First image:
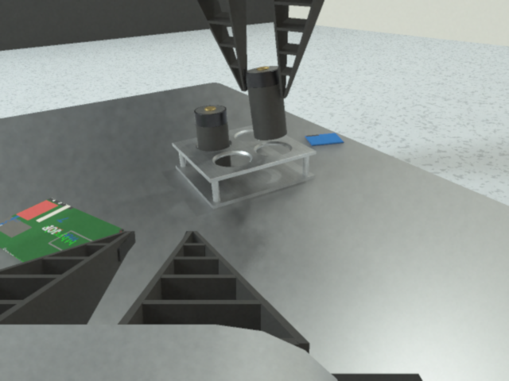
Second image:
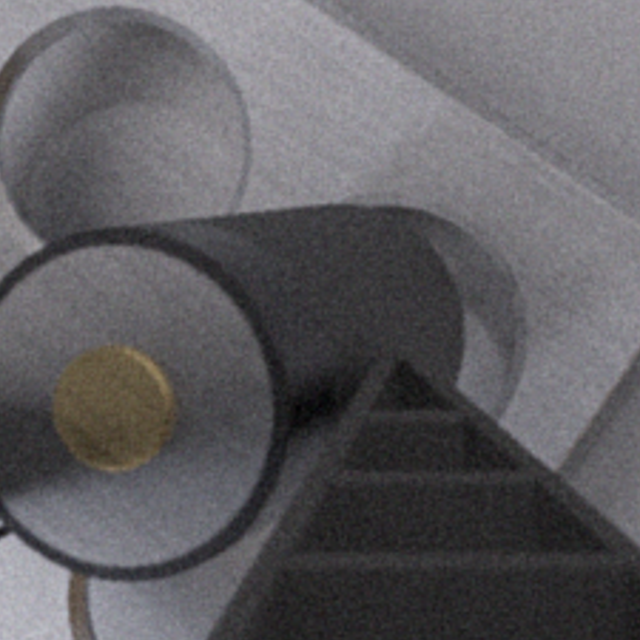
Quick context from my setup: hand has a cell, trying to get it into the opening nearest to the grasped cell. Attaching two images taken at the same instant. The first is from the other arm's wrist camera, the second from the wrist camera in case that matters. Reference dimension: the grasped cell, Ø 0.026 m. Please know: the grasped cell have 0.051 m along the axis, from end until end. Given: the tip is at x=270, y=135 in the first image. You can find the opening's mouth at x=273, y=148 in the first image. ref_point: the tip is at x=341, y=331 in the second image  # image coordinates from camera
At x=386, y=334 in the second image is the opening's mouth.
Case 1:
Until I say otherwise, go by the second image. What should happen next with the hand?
Tilt the cell's rear end 5° right, pivoting on its tip. Shift the cell 2.5 mm right and 1.3 mm down in the image. Then push it straight in.
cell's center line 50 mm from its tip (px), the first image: x=262, y=69
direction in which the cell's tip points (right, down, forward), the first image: [0.14, 0.89, 0.44]
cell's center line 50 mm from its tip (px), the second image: x=118, y=406
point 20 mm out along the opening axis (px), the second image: x=343, y=356
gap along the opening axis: 10.3 mm
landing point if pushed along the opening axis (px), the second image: x=363, y=321
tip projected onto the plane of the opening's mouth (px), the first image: x=270, y=147
